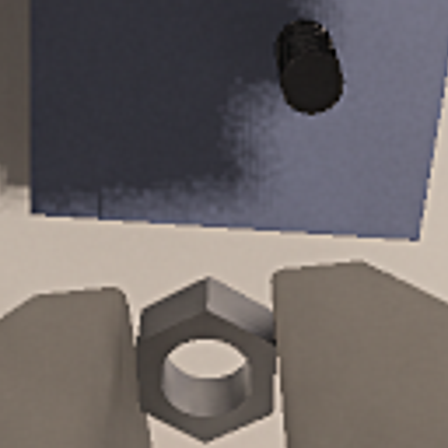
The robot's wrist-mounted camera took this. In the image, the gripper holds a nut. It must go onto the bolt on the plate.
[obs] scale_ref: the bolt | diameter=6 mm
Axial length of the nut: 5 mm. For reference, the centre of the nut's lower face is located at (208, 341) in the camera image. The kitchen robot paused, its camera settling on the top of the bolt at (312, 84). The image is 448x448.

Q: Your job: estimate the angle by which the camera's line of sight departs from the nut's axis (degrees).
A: 30.9°
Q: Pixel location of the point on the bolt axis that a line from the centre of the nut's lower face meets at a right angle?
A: (345, 221)
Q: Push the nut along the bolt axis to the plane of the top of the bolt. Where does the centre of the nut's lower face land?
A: (209, 181)
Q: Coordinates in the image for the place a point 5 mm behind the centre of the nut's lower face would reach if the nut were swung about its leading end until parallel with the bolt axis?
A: (208, 375)
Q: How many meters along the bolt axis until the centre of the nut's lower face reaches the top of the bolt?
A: 0.0327 m
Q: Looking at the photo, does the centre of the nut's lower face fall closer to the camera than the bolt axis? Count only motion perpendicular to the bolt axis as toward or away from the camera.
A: No
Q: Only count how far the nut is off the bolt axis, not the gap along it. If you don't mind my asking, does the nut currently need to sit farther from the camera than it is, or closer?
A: closer
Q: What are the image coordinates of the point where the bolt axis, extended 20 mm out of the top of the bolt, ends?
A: (330, 159)
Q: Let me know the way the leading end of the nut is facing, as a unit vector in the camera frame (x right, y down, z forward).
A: [0.03, -0.57, 0.82]
